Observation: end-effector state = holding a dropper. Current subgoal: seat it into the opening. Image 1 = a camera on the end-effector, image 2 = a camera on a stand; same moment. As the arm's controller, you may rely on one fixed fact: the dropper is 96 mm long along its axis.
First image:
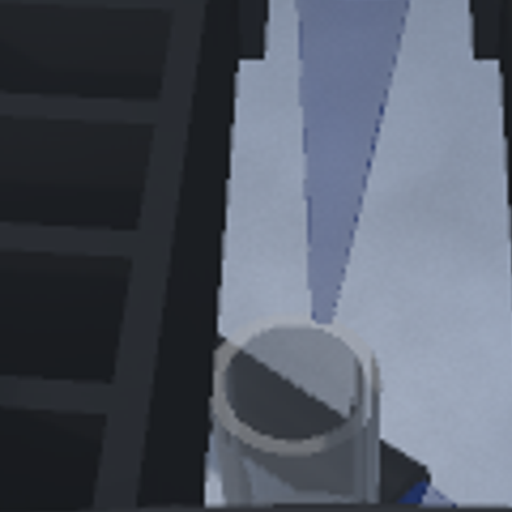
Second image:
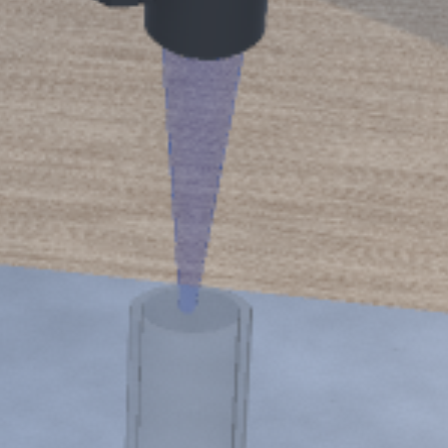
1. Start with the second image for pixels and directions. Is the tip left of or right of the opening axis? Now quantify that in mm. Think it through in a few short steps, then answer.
Tip at (187, 308), opening at (191, 310)
Gap along the axis ≈ 3.6 mm
Pushed straight in, it lands at (186, 331)
Its miss has a component of 3.5 px left
Scale that way ≈ 7.0 px/mm
Offset = 3.5 / 7.0 = 0.5 mm
Final answer: left, 0.5 mm
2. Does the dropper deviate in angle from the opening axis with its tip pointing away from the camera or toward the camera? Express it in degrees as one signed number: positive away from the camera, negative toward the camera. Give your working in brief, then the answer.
If it were straight, the dropper would be seen about 65° from end-on
It's seen about 50° from end-on
Its back end leans 65 - 50 = 15° toward the camera, so its tip points away from the camera
Final answer: +15
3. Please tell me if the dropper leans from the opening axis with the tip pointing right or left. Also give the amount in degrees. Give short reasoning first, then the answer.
Tip at (187, 308)
30 mm back along its center line: (197, 135)
If it were straight, that would be at (195, 107)
The difference has a component of 3.3 px right
At about 7.43 px/mm, that's 3.3 / 7.43 = 0.4 mm
Its back end leans asin(0.4 / 30) = 1° that way, so its tip points left
Final answer: left, 1 degree
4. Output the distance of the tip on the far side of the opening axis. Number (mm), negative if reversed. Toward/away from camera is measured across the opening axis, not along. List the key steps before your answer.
The second image: tip at (187, 308), opening at (191, 310)
The first image: tip at (322, 316), opening at (294, 382)
Let g be the gap along the axis, d the offset away from the second image's camera, and s the offset to the right in the second image
s ≈ -0.5 mm
In the second image it looks 0.3 mm out along the axis: 0.9 g + 0.43 d = 0.3
In the first image it looks 7.0 mm out along the axis: 0.48 g - 0.8 d + 0.36 s = 7.0
Solving: g = 3.6 mm, d = -6.8 mm
Final answer: -6.8
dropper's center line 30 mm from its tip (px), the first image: (343, 99)
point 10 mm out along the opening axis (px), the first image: (291, 335)
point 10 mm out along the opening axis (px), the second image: (193, 246)
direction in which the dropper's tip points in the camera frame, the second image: [-0.03, 0.75, 0.66]
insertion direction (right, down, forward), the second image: [-0.02, 0.90, 0.44]
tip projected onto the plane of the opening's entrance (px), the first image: (322, 333)
